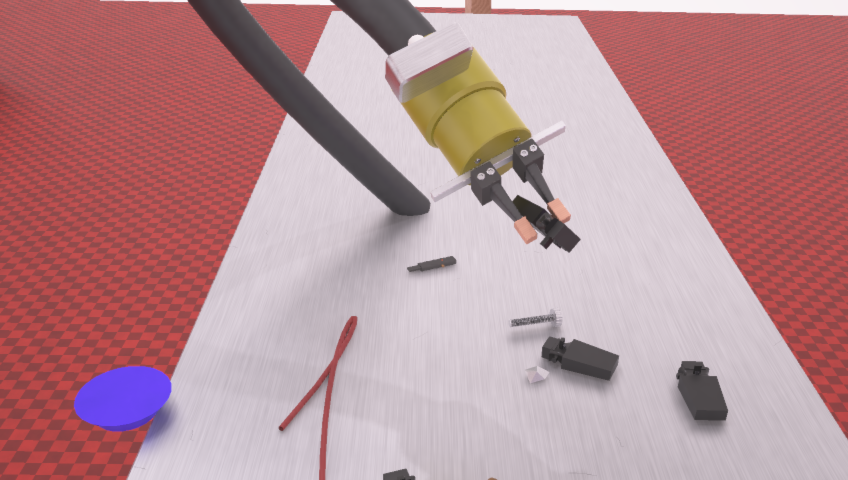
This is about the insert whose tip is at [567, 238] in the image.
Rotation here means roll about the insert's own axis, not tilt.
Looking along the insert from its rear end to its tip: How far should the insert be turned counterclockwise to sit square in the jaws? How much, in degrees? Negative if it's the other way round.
24
